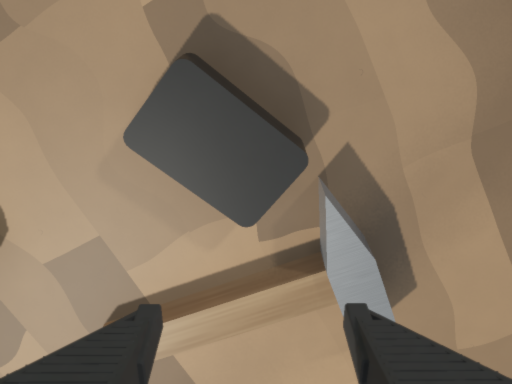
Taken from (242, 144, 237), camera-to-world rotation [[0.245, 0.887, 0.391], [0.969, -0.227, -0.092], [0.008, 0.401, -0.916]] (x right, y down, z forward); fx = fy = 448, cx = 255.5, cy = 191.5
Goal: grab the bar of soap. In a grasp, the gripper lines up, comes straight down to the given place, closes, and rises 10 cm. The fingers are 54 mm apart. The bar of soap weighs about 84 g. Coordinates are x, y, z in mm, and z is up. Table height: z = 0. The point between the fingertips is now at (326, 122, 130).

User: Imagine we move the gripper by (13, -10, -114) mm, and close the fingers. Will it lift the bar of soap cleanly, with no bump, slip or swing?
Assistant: No

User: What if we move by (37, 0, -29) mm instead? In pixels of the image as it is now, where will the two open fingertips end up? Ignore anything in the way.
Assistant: (207, 342) and (345, 341)

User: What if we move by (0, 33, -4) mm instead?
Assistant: (270, 284) and (450, 283)

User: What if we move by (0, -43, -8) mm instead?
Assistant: (40, 326) and (207, 325)

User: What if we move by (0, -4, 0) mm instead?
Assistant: (149, 318) and (330, 317)
